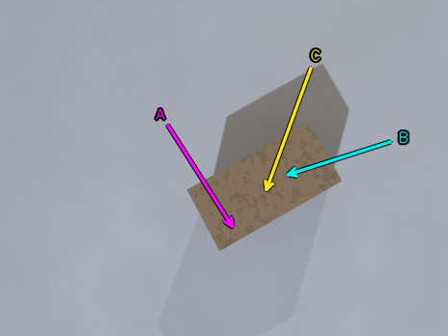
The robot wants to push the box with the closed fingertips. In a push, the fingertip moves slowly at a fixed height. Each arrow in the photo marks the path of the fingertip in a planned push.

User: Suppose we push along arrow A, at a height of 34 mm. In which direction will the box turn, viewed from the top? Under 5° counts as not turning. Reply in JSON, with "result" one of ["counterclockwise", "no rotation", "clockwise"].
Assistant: {"result": "counterclockwise"}
